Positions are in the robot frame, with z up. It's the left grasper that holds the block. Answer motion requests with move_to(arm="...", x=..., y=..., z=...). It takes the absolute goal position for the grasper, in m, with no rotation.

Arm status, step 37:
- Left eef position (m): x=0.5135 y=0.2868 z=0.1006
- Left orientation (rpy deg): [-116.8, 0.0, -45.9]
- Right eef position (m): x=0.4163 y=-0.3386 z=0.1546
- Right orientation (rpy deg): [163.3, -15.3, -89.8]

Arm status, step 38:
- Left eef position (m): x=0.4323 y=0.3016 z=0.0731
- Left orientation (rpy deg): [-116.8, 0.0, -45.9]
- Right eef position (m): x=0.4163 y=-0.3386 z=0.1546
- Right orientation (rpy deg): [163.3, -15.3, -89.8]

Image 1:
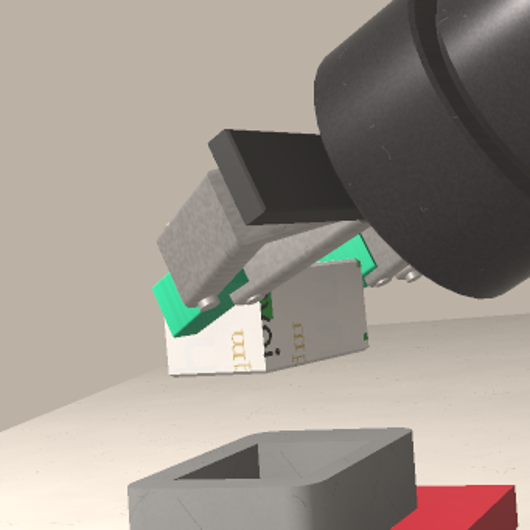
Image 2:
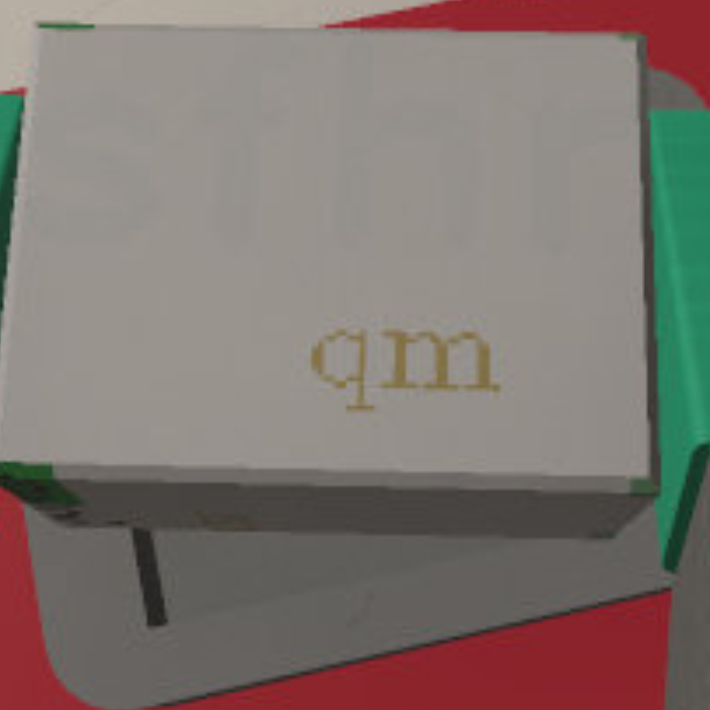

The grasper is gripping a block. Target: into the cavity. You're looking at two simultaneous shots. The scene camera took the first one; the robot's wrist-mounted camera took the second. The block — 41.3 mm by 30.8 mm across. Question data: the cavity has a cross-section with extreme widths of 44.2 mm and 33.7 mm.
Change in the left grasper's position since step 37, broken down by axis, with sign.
x=-0.0812 y=0.0148 z=-0.0275
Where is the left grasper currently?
x=0.4323 y=0.3016 z=0.0731
